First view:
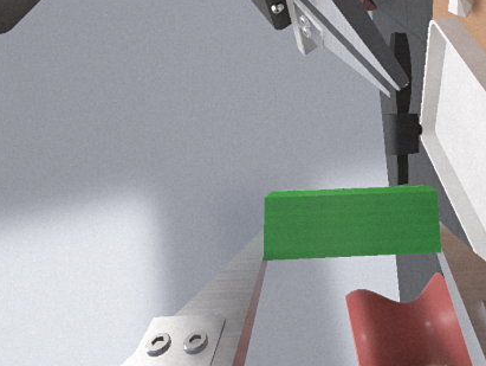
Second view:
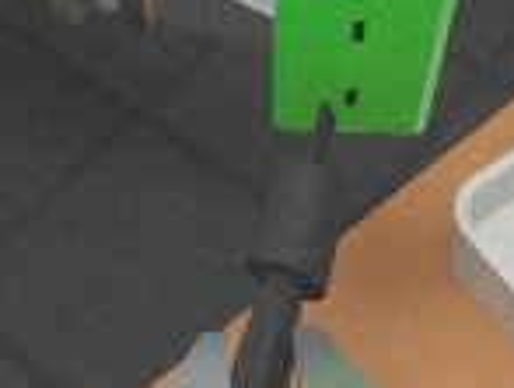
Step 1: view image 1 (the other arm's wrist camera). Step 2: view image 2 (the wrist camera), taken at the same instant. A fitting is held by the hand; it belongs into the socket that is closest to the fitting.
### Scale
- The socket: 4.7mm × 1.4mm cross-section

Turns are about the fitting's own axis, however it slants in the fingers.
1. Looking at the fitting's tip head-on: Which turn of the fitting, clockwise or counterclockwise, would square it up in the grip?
Counterclockwise
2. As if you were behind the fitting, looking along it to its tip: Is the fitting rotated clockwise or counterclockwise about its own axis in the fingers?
Counterclockwise
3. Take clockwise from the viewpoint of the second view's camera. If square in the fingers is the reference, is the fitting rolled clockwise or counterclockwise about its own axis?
Counterclockwise
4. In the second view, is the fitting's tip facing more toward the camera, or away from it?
Away
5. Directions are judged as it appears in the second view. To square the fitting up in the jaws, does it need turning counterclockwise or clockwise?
Clockwise
